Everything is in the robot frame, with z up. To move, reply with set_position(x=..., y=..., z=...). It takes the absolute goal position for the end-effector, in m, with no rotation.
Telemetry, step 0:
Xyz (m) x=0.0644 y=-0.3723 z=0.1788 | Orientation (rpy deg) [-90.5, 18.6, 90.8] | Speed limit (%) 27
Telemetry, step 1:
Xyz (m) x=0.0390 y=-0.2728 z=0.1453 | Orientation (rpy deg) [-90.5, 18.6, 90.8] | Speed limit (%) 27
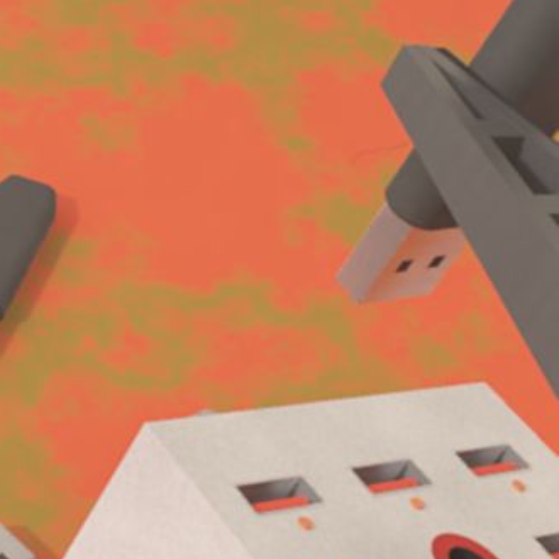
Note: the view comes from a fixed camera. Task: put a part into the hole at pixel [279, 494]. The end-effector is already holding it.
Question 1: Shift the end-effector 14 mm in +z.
set_position(x=0.0390, y=-0.2728, z=0.1593)
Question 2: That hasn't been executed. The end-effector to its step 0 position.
set_position(x=0.0644, y=-0.3723, z=0.1788)
